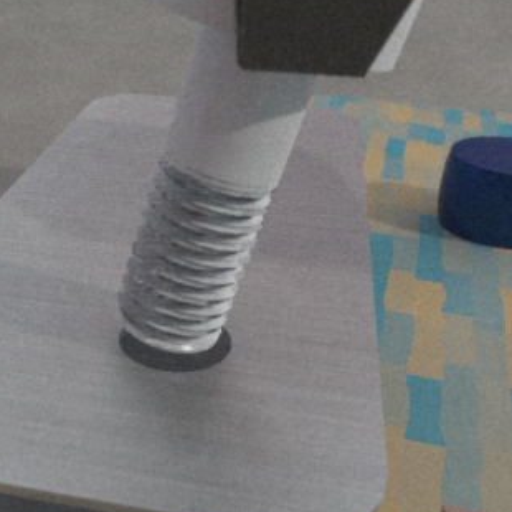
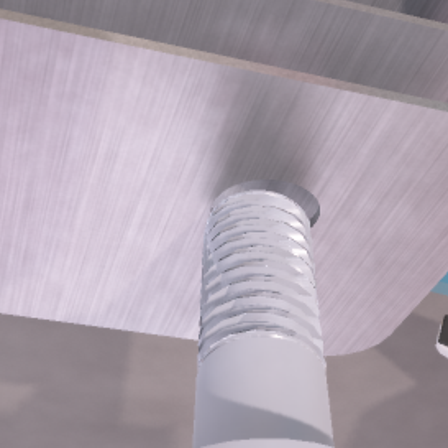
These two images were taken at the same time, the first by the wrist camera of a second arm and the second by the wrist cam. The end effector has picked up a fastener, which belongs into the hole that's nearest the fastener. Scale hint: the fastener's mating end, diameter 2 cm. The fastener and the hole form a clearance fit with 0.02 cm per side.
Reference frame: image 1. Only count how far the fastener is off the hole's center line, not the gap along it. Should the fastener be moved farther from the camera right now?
No
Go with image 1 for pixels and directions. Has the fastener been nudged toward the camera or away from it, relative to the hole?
Away from it
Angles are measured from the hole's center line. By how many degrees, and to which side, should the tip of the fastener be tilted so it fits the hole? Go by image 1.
14° to the right
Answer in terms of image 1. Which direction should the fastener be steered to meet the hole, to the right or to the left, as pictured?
It should be steered to the right.
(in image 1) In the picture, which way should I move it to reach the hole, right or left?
right
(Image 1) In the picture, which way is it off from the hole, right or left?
left
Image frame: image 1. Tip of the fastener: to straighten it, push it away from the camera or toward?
Away
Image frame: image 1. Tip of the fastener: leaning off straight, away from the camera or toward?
Toward
